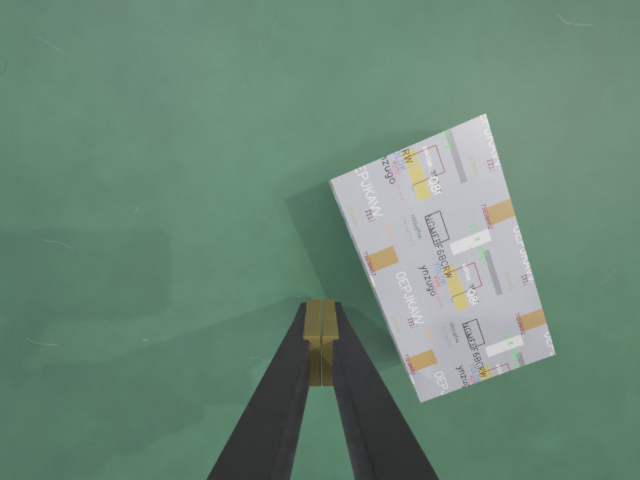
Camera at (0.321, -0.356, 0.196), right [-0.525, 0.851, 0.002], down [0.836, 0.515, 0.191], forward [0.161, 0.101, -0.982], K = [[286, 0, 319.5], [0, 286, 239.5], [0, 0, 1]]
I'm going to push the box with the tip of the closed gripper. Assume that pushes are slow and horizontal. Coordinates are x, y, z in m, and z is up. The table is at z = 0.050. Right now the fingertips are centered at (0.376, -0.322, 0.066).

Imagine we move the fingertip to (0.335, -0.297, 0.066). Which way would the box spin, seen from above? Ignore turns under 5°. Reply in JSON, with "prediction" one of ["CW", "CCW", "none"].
{"prediction": "none"}

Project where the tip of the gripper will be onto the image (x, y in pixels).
(411, 275)

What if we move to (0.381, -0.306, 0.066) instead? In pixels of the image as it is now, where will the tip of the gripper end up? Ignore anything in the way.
(342, 342)

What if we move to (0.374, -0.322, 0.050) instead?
(322, 302)

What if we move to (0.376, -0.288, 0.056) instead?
(373, 341)

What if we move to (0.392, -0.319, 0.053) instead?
(309, 333)

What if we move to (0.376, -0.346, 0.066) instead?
(278, 295)
